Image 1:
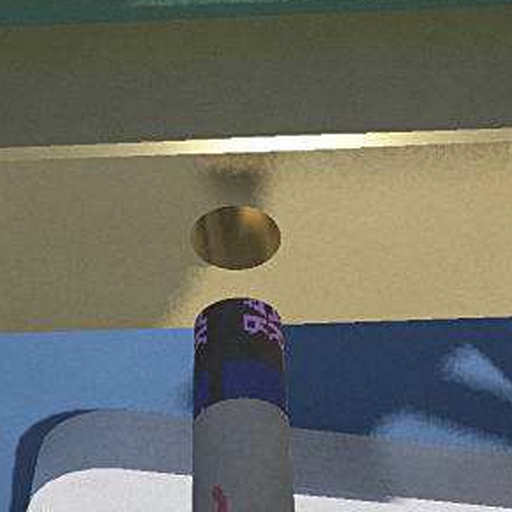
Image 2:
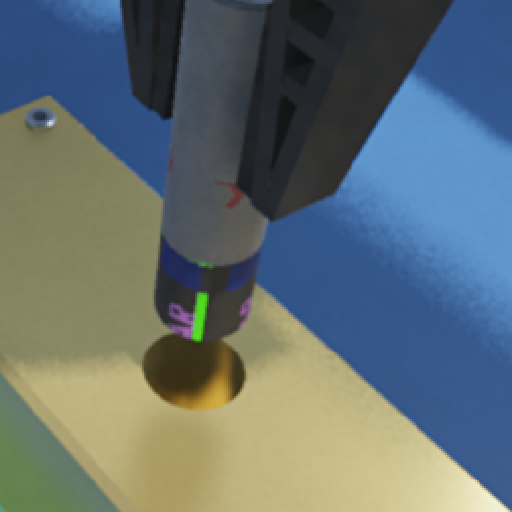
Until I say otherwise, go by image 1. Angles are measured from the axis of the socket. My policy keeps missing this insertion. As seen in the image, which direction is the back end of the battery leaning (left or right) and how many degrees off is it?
Right, 2.3 degrees

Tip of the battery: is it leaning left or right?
Left.

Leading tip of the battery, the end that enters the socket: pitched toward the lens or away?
Toward the lens

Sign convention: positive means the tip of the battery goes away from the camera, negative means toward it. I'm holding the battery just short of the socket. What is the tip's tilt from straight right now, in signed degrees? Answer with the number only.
-2.7

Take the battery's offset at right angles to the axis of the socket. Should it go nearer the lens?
Yes

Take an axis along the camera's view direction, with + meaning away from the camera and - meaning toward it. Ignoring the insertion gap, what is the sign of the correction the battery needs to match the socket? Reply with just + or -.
-
